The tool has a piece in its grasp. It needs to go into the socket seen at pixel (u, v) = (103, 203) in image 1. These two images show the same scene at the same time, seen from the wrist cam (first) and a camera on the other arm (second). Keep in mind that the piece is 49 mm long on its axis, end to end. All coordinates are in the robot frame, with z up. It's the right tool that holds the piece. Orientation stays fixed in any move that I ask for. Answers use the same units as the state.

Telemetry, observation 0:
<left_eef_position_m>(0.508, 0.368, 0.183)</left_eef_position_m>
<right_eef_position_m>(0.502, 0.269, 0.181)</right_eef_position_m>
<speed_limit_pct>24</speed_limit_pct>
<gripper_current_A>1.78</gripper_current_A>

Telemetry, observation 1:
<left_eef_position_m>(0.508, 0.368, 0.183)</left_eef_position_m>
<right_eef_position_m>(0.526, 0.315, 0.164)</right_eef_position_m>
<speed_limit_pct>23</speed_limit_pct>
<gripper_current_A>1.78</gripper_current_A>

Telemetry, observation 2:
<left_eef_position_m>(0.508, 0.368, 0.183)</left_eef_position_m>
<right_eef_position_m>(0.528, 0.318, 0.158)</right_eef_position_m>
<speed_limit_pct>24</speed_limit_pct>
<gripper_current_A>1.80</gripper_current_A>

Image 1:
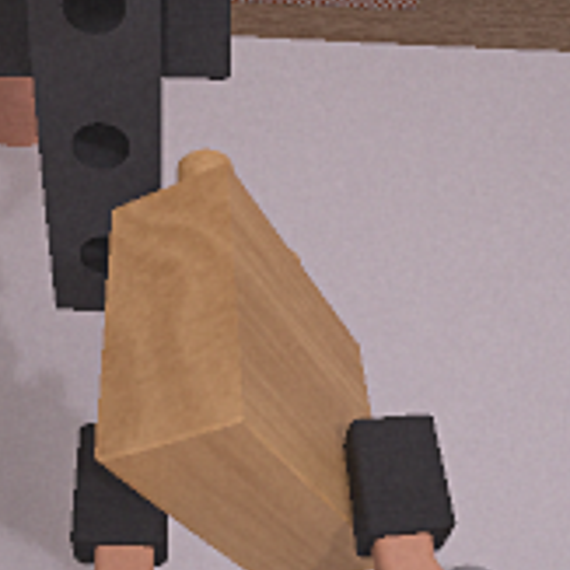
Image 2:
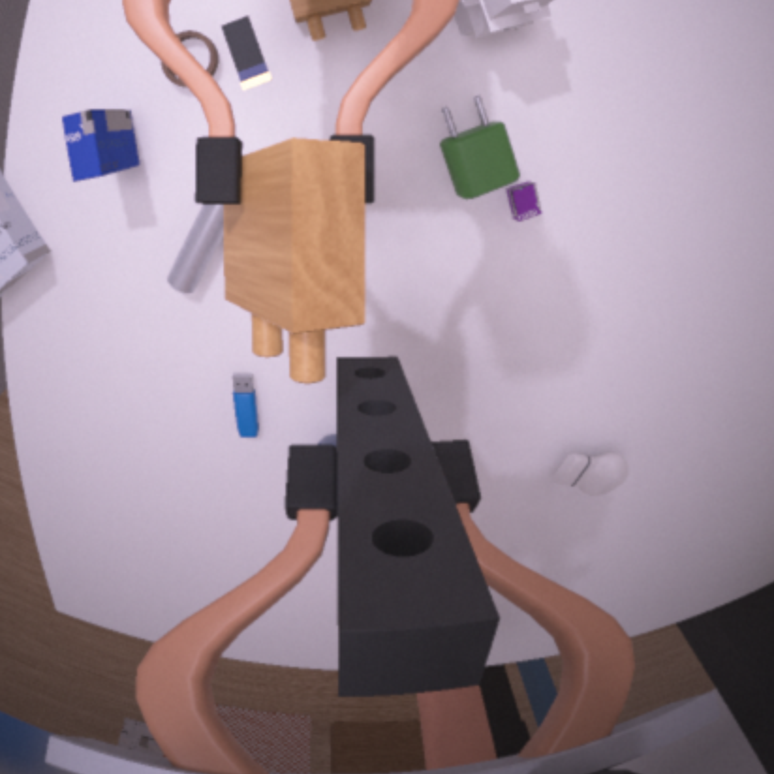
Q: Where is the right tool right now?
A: (0.528, 0.318, 0.158)

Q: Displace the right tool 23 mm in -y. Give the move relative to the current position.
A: (0.000, -0.023, 0.000)
